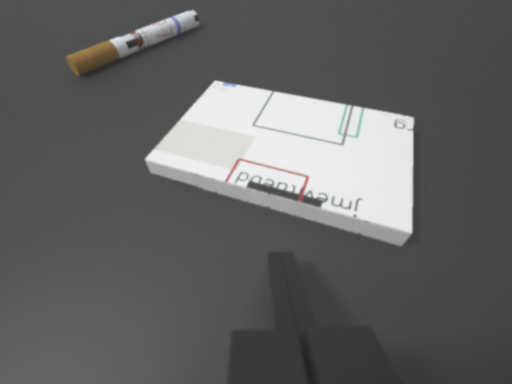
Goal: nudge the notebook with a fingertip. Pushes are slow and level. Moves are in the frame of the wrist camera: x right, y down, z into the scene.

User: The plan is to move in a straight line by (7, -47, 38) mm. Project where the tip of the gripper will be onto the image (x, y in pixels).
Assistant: (286, 164)

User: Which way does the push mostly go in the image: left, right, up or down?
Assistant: up

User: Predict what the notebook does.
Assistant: It slides along with almost no turn.

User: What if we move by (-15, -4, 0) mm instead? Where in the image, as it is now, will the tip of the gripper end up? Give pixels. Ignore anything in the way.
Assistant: (244, 256)

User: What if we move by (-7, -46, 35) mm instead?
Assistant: (261, 165)

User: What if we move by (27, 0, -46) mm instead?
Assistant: (396, 311)
